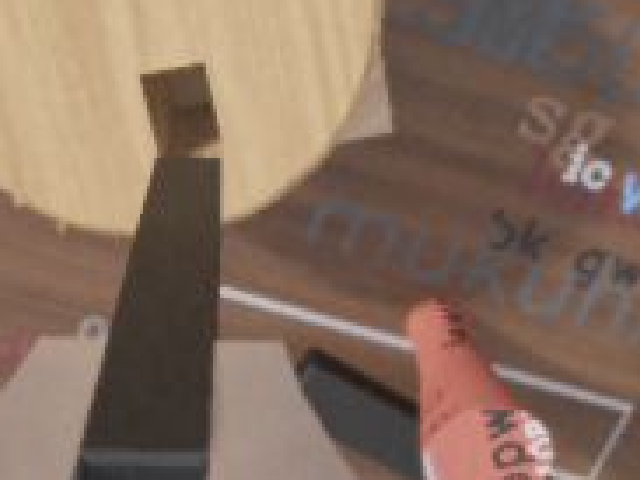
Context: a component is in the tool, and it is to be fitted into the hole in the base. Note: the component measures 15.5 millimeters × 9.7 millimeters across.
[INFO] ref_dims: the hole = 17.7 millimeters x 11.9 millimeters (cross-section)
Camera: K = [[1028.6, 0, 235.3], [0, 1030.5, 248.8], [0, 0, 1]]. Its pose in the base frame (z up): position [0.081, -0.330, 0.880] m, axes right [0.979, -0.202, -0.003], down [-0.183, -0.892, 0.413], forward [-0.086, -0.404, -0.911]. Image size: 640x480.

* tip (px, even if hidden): (189, 205)
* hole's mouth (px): (182, 116)
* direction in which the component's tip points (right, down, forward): [0.00, -0.36, 0.93]
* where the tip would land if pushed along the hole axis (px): (197, 132)
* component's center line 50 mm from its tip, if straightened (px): (168, 385)
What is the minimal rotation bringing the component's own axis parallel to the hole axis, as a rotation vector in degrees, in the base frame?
[3, -1, 0]
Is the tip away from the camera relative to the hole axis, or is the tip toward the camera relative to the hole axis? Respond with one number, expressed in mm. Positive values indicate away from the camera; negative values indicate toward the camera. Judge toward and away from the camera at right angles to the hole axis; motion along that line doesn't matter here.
3
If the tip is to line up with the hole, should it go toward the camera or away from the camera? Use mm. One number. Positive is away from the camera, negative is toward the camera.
-3
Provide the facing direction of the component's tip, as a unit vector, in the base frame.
[-0.01, -0.06, -1.00]
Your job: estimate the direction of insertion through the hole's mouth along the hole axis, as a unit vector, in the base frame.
[0.00, 0.00, -1.00]
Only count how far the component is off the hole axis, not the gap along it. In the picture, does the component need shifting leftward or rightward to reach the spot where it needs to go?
It needs shifting leftward.
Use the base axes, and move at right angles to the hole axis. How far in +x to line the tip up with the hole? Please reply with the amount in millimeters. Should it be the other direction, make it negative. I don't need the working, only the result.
-2
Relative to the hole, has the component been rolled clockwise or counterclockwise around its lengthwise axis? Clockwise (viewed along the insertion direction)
clockwise
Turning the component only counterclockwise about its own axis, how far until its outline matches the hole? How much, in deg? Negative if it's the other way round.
13
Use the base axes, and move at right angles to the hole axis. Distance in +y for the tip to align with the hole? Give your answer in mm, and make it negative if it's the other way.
4
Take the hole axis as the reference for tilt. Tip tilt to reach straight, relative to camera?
3° toward the camera.
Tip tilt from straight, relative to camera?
3° away from the camera.
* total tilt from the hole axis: 3 degrees
